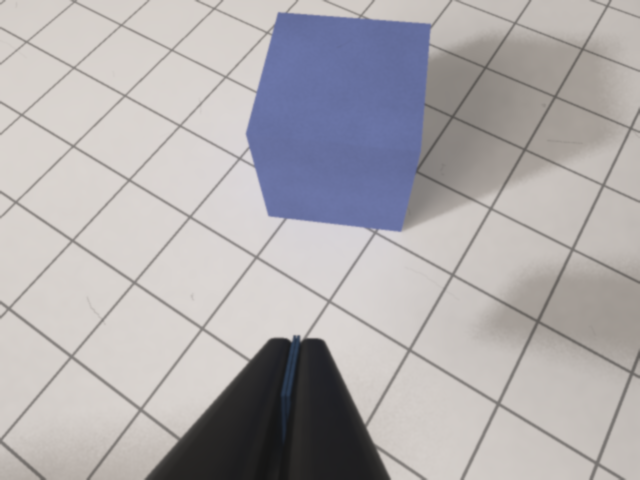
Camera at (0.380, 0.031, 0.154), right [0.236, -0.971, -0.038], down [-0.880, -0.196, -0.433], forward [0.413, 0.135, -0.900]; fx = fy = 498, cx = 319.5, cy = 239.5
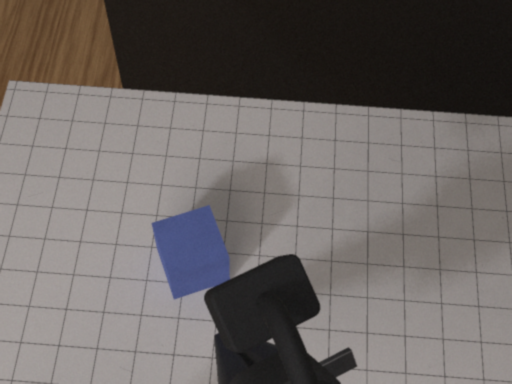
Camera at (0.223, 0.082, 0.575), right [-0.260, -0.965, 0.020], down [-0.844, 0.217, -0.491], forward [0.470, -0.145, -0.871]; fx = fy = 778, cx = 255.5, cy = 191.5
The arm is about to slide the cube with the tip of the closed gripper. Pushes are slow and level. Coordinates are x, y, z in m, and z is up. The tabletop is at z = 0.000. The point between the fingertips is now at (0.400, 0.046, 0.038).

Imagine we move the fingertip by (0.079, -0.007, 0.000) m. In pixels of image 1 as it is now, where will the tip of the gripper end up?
(390, 109)

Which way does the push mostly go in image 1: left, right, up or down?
up

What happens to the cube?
It slides, and turns counterclockwise by about 30° (seen from above).
